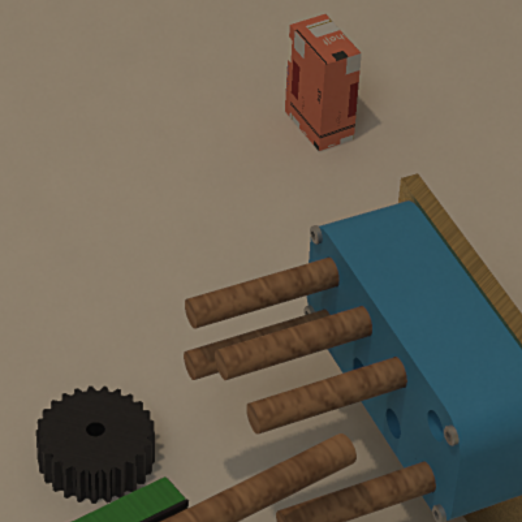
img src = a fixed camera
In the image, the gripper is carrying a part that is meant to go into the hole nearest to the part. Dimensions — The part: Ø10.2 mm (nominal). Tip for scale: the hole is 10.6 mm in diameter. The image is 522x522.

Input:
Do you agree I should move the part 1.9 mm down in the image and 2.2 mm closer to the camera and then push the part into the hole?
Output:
Not yet. That move goes the wrong way. Tilt the part's rear end 7.3° up in the image and 10.1° farther from the camera, pivoting on its tip. Shift the part 1.9 mm down in the image and 2.2 mm farther from the camera. Then slide it straight in.
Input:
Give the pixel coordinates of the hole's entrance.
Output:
[435, 425]
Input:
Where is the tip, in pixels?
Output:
[346, 448]
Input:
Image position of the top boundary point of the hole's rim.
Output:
[430, 409]
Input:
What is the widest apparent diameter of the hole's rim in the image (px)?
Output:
34 px
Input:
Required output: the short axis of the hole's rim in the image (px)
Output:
12 px
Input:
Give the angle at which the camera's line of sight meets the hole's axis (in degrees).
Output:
68.2°
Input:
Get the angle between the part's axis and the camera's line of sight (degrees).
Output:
60.8°
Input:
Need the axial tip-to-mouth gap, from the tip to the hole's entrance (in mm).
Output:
31.5 mm
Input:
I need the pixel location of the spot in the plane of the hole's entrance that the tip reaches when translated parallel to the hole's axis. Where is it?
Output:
[436, 419]
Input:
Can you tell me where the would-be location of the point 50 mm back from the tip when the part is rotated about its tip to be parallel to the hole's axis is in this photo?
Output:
[196, 497]
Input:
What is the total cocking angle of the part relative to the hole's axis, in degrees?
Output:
12.4°
